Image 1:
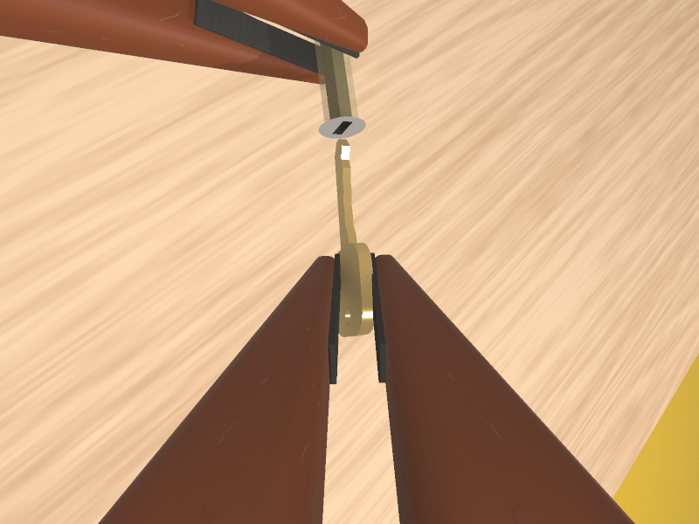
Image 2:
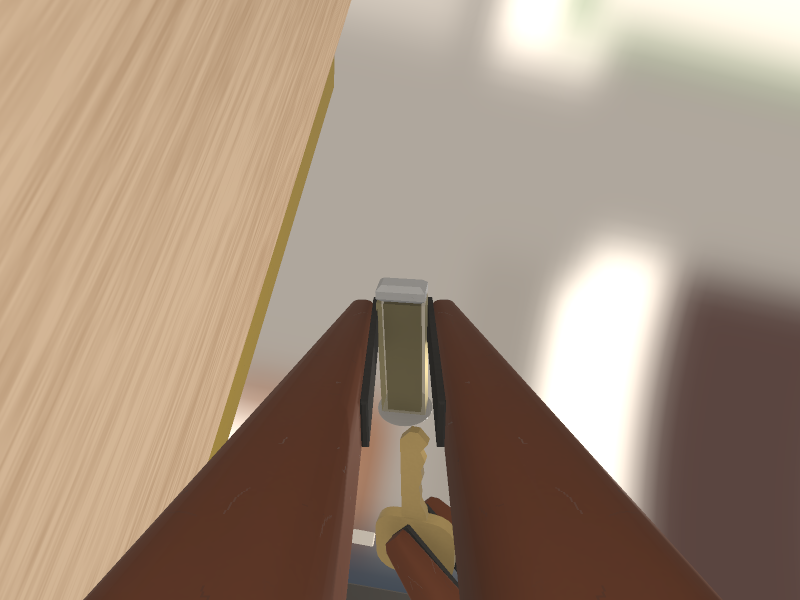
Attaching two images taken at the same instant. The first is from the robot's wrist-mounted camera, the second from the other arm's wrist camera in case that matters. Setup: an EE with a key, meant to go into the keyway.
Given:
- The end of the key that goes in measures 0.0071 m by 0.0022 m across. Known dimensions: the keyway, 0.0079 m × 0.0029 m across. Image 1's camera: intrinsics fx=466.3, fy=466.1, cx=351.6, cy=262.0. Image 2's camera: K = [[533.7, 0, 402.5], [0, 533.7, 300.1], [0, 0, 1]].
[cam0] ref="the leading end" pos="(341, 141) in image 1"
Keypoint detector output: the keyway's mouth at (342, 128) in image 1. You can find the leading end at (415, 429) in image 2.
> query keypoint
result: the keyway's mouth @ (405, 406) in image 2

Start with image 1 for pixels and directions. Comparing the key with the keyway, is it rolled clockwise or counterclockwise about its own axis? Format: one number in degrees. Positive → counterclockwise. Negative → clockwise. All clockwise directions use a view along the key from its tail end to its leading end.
7

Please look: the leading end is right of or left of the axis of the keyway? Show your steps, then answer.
Leading end at (341, 141), keyway at (342, 128)
Gap along the axis ≈ 5.2 mm
Pushed straight in, it lands at (339, 122)
Its miss has a component of 2.3 px left
Scale that way ≈ 3.66 px/mm
Offset = 2.3 / 3.66 = 0.6 mm
=> Left

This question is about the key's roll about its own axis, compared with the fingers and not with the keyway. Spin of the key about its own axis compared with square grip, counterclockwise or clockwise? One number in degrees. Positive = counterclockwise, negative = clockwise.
-19

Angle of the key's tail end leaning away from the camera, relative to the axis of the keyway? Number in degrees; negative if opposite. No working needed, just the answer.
-2

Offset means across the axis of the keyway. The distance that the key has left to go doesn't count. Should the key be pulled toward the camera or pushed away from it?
pushed

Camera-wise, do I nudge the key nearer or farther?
farther
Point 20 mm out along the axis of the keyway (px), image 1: (351, 197)
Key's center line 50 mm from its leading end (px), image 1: (354, 328)
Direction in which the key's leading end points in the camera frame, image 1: [-0.07, -0.98, 0.19]
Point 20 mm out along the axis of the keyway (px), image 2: (406, 464)
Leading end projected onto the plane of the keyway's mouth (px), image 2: (414, 413)
